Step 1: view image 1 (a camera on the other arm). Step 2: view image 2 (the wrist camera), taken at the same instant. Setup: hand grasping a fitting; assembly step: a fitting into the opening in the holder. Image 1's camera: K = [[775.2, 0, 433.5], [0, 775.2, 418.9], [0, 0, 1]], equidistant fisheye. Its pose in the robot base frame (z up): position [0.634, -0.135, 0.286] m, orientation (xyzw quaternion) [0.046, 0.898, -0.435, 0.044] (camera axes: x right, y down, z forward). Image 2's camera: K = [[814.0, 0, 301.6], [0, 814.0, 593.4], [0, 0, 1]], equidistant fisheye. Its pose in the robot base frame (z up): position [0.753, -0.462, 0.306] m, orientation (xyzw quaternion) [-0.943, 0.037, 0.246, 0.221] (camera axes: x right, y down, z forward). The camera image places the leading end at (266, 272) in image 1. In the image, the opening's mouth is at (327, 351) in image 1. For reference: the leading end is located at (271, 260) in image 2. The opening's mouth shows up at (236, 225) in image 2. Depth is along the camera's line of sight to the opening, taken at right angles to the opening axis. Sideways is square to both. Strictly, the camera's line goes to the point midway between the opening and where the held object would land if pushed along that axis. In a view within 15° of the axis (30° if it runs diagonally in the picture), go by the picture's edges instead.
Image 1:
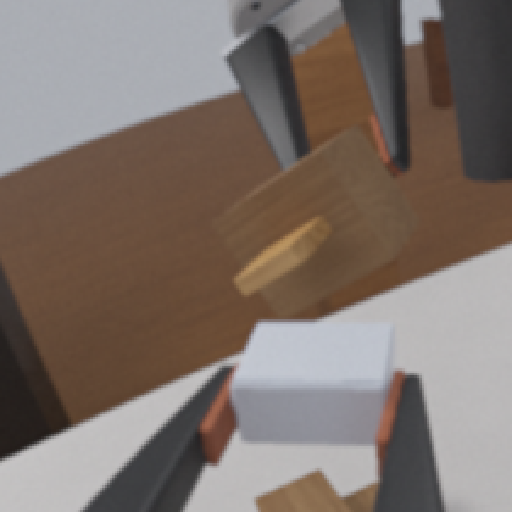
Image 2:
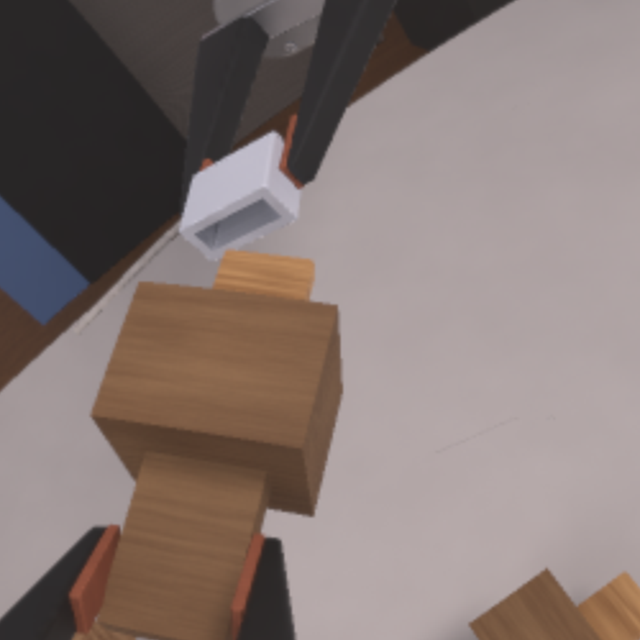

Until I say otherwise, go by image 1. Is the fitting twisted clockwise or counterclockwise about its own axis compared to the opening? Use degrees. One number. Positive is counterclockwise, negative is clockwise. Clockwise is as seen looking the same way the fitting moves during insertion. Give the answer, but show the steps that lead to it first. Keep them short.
Across its leading end, its midline runs from (261, 264) to (272, 280)
Matched to the opening, that would run from (265, 263) to (267, 281)
So it's rolled about 33° clockwise
Answer: -33
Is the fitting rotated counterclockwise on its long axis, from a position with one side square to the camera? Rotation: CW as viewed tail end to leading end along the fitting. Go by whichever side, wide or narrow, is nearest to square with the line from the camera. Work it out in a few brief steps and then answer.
Across its leading end, its midline runs from (261, 264) to (272, 280)
Square to the camera, that would run from (259, 265) to (273, 279)
So it's rolled about 11° counterclockwise
Answer: yes
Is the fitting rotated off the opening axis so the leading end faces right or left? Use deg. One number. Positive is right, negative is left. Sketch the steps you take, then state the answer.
Leading end at (266, 272)
50 mm back along its center line: (331, 209)
If it were straight, that would be at (301, 205)
The difference has a component of 29.1 px right
At about 3.14 px/mm, that's 29.1 / 3.14 = 9.3 mm
Its tail end leans asin(9.3 / 50) = 11° that way, so its leading end points left
Answer: -11
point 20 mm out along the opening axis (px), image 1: (339, 310)
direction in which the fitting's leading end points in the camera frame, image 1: [-0.22, 0.55, -0.80]
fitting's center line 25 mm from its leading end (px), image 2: (244, 347)
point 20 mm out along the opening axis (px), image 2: (227, 276)
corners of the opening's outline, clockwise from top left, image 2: (193, 234), (262, 198), (281, 217), (213, 251)
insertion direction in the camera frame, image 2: [0.08, -0.93, 0.37]
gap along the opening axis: 30.0 mm
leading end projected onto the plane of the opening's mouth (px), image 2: (282, 181)
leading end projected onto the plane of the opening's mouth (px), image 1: (238, 328)
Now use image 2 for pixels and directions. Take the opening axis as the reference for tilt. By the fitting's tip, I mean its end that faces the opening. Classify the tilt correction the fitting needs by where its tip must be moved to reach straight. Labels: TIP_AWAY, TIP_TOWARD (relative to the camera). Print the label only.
TIP_AWAY
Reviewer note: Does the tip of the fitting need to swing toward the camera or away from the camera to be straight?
The tip needs to swing 9° away from the camera.
